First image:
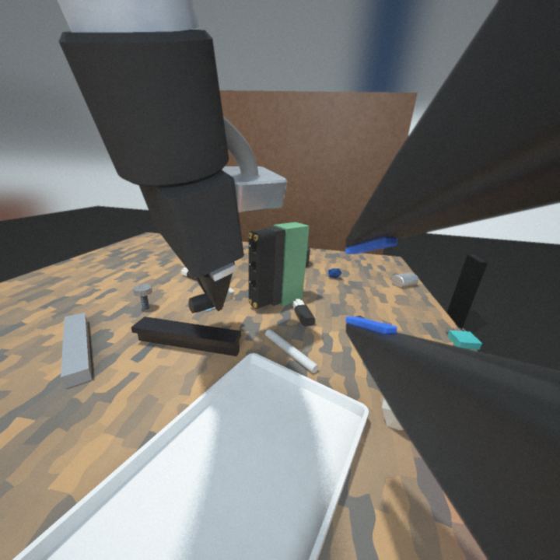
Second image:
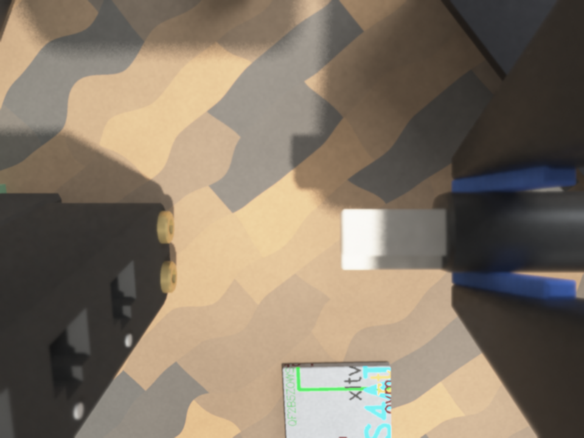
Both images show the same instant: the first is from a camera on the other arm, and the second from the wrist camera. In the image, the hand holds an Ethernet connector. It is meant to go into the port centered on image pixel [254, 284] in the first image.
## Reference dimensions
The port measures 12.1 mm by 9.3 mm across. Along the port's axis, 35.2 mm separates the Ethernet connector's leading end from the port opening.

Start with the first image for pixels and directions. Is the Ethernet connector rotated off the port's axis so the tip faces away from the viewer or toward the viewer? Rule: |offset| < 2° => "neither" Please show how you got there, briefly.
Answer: If it were straight, the Ethernet connector would be seen about 63° from end-on
It's seen about 63° from end-on
Its rear end leans 63 - 63 = 0°
Answer: neither
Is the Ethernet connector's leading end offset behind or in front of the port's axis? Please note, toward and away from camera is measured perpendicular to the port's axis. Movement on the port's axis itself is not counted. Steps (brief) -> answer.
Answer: The first image: tip at (232, 293), port at (254, 284)
The second image: tip at (340, 232), port at (123, 291)
Let g be the gap along the axis, d the offset away from the first image's camera, and s the offset downward in the first image
s ≈ 3.4 mm
In the first image it looks 24.5 mm out along the axis: 0.85 g + 0.52 d = 24.5
In the second image it looks -9.3 mm across the axis (down is positive): 0.65 d - 0.76 s = -9.3
Solving: g = 35.1 mm, d = -10.3 mm
Answer: in front
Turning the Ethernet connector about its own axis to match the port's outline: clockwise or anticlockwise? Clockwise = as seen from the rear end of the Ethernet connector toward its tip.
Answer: anticlockwise
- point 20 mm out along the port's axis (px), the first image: (239, 288)
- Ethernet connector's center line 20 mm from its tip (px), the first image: (215, 298)
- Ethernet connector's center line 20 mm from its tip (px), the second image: (473, 232)
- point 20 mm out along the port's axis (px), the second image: (245, 292)
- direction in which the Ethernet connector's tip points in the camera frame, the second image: [-1.00, 0.00, 0.05]
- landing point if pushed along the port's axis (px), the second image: (114, 231)
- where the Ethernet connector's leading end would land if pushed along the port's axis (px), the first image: (259, 285)
